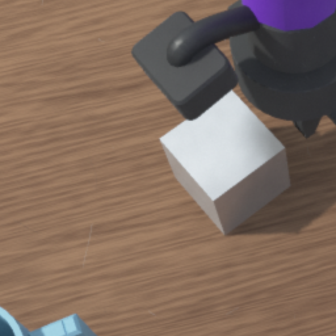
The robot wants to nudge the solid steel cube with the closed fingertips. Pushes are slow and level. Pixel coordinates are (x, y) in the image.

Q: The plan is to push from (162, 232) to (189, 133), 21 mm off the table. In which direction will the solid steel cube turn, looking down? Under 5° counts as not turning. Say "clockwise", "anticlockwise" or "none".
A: clockwise
